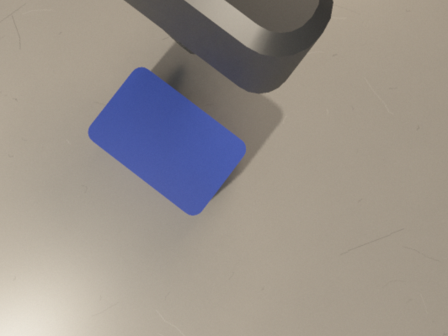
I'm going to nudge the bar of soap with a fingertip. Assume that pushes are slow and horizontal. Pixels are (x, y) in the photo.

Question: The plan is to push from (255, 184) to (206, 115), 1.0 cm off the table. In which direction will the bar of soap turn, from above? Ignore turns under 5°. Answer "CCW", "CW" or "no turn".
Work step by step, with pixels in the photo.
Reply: In the photo, it goes mostly up.
The center of mass is at (170, 141).
The push's line passes right of the center of mass.
Pushing up, right of the center of mass, turns it counterclockwise.
Answer: CCW
